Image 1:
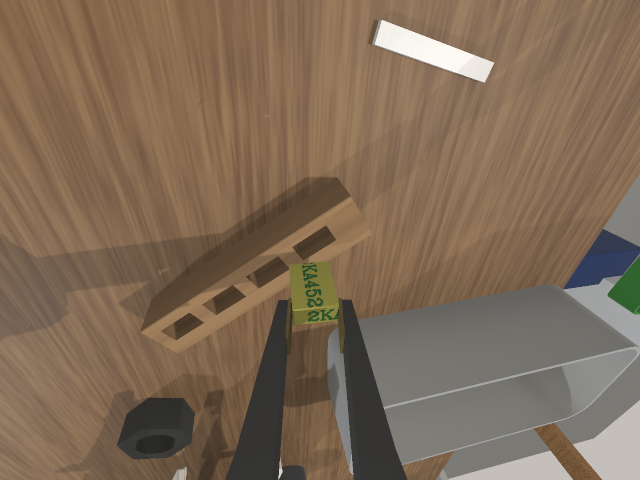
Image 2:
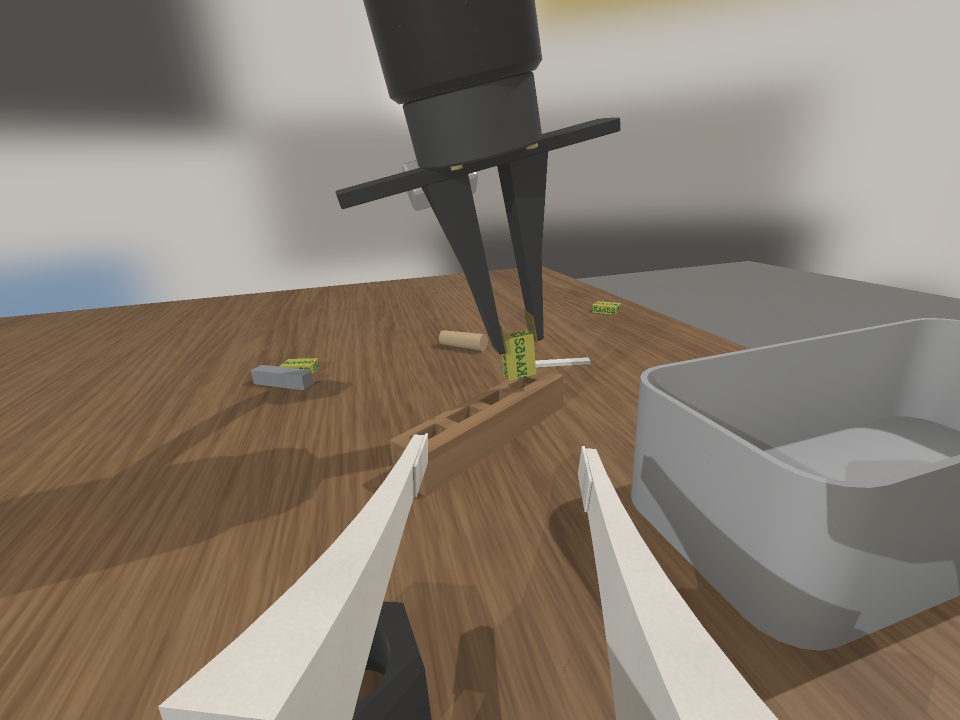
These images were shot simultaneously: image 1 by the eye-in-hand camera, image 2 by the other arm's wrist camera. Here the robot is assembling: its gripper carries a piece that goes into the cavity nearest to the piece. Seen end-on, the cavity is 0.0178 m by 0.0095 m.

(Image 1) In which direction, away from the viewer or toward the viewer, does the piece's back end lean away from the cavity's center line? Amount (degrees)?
Away, 1 degree
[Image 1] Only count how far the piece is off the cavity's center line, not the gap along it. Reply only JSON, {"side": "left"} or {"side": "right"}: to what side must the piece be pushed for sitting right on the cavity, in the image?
{"side": "right"}
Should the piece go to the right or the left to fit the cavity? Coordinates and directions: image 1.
It should go to the right.
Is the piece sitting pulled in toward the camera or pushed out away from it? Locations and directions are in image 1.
Pushed out away from the camera, 6.2 mm.
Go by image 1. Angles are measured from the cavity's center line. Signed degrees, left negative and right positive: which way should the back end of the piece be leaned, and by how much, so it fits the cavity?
+5°
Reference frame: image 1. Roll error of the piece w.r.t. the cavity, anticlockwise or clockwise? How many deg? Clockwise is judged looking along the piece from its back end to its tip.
Clockwise, 30 degrees
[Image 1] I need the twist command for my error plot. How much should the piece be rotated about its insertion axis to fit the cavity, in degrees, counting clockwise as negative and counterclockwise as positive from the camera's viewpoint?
30°
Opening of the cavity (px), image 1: (314, 243)
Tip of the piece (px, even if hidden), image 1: (308, 269)
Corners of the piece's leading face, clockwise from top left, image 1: (289, 264), (327, 261), (326, 274), (290, 278)
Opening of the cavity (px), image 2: (522, 382)
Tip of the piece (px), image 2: (520, 375)
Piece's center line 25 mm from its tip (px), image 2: (516, 335)
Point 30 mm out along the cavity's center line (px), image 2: (521, 335)
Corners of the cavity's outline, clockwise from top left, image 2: (506, 385), (525, 376), (537, 379), (519, 389)
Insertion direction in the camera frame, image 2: [0.05, 0.93, 0.36]
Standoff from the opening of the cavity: 8.4 mm
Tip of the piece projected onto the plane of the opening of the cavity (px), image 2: (520, 388)
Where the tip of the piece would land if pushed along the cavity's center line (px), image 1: (305, 258)
